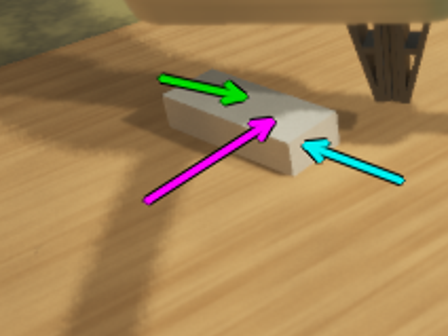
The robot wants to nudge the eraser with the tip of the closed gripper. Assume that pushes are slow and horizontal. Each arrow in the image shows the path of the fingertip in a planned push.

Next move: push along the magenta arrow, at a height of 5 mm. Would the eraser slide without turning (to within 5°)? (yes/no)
no
